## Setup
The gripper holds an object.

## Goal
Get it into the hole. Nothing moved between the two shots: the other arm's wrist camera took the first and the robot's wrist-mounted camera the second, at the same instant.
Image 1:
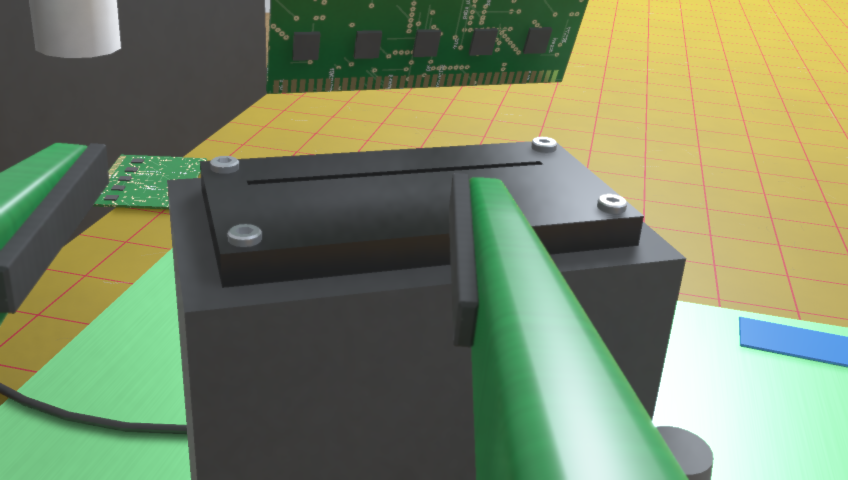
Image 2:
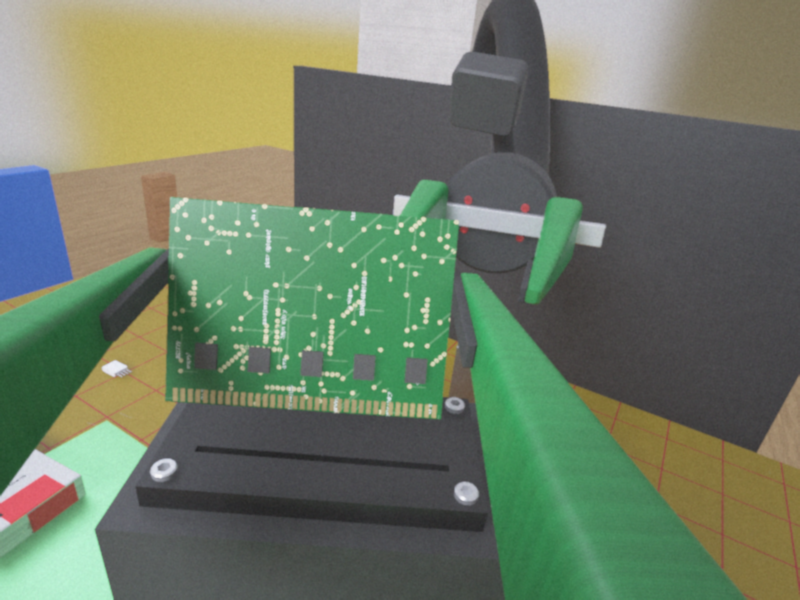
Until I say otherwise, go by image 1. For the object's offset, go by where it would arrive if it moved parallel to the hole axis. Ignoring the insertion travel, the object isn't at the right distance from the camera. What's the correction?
Bring it closer to the camera.
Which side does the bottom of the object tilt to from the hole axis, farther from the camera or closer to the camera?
Farther
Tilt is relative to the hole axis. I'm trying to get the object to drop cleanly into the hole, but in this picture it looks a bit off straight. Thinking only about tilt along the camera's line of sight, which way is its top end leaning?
Toward the camera
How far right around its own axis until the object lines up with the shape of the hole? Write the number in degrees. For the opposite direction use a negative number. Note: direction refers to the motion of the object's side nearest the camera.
-1
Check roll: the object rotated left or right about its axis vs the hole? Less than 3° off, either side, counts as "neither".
neither
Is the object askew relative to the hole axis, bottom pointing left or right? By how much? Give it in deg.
Left, 6°
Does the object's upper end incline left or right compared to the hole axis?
Right
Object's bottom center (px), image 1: (421, 86)
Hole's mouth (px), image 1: (401, 172)
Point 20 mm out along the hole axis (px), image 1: (405, 94)
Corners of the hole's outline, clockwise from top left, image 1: (249, 180), (537, 161), (541, 164), (250, 184)
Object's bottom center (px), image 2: (304, 409)
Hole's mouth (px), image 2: (323, 458)
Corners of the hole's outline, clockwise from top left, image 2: (199, 445), (446, 465), (446, 471), (196, 451)
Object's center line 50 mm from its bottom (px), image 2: (315, 225)
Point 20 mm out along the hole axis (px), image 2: (324, 405)
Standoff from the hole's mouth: 20.7 mm
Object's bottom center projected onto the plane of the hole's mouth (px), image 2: (304, 465)
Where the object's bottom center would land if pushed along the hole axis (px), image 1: (417, 165)
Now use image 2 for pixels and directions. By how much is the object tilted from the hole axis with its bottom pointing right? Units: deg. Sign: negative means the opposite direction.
-2
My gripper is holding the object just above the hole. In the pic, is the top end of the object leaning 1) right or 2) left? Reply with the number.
1
